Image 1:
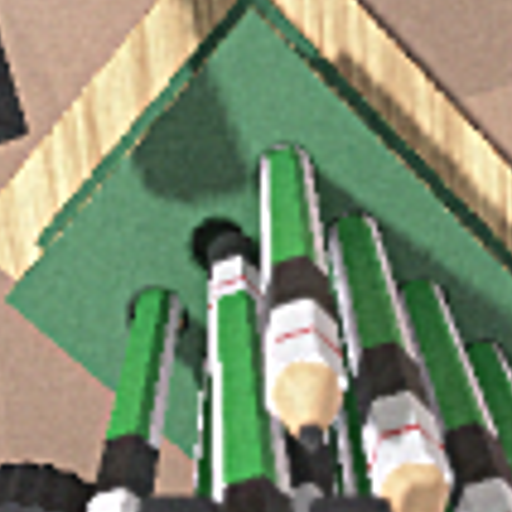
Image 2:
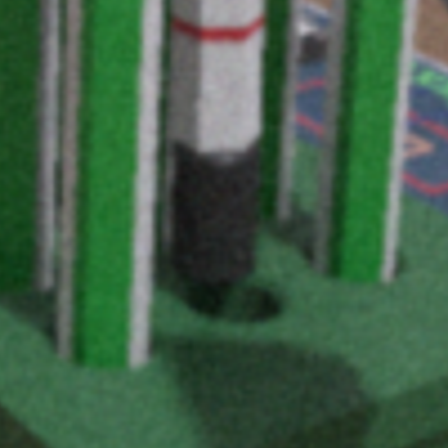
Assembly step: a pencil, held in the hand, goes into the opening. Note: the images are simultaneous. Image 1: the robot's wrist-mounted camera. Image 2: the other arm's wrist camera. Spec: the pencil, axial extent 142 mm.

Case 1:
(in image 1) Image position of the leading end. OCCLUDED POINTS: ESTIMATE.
(232, 256)
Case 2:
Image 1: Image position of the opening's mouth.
(219, 248)
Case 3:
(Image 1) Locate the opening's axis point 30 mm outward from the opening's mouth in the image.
(215, 305)
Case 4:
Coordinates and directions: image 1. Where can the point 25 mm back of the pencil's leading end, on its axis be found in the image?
(236, 304)
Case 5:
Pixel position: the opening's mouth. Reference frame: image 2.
(233, 295)
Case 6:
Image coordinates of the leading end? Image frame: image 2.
(213, 272)
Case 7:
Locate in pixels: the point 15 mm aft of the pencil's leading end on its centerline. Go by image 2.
(215, 127)
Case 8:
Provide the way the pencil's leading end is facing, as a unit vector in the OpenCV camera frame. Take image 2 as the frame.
[0.03, 0.96, 0.27]
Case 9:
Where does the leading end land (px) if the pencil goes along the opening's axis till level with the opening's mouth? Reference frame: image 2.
(212, 288)
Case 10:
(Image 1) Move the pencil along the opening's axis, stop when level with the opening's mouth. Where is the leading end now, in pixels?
(232, 253)
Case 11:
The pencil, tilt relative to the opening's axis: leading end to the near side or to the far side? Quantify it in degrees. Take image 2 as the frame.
near side, 0.1°
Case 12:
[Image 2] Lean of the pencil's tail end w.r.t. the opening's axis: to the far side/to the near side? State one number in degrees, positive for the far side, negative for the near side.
+0.1
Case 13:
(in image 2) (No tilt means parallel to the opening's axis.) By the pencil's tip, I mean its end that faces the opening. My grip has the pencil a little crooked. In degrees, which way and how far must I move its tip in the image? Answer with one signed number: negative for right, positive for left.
2.0°
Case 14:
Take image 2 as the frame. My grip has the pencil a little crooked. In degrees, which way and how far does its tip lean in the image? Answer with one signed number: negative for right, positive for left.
-2.0°
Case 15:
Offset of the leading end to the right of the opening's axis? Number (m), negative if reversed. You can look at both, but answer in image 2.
-0.0020
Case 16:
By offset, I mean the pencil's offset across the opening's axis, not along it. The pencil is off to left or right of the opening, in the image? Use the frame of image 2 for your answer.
Left
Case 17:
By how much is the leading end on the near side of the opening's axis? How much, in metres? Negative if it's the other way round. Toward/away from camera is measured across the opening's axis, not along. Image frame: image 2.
-0.0010
